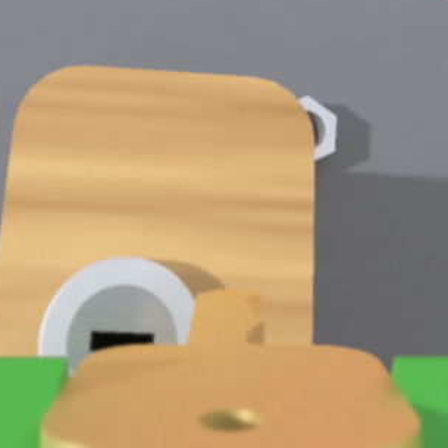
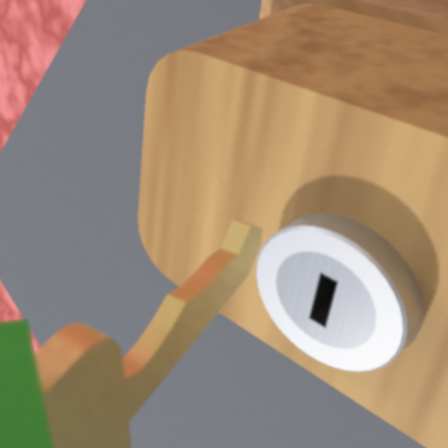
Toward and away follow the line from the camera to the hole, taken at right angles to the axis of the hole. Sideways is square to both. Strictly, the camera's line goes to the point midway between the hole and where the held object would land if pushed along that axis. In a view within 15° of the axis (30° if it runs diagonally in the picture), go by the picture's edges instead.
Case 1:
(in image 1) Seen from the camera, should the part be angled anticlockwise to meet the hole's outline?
No

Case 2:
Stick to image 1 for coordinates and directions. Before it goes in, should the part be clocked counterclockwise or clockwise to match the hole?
clockwise

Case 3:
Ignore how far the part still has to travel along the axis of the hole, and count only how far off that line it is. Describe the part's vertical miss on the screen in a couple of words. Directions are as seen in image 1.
Too far up

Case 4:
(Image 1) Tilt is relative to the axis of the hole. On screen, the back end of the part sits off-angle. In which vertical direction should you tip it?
Up

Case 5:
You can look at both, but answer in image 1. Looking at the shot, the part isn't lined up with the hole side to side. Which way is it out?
Right

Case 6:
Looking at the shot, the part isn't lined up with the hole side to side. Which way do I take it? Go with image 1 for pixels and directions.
Left

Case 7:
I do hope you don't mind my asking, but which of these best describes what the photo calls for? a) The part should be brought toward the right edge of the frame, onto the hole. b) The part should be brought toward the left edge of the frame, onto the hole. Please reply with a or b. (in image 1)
b

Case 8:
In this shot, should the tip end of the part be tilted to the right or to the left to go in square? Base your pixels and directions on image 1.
It should be tilted to the left.
